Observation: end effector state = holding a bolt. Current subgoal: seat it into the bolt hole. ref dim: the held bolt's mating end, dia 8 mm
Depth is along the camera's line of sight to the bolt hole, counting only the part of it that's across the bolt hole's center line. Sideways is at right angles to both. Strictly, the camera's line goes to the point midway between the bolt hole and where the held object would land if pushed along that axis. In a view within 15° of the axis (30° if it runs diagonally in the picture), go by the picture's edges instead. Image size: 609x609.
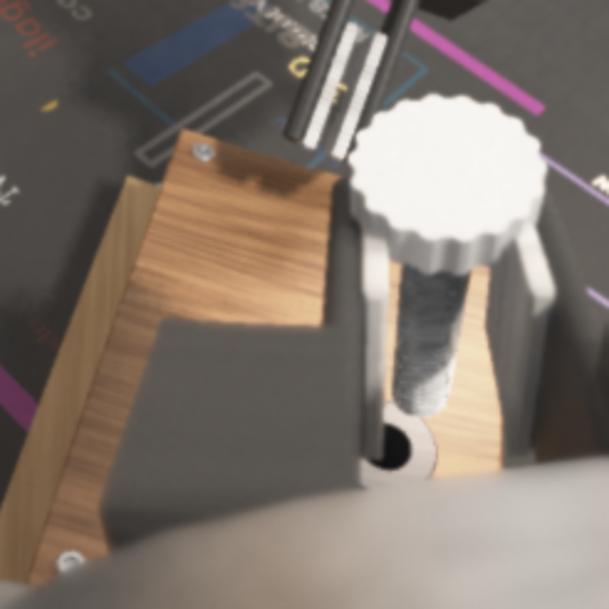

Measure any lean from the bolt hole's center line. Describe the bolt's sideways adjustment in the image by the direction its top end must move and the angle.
Right, 13°
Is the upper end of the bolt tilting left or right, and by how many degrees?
Left, 13 degrees
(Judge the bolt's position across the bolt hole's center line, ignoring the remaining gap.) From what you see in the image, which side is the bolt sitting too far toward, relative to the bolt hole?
The left
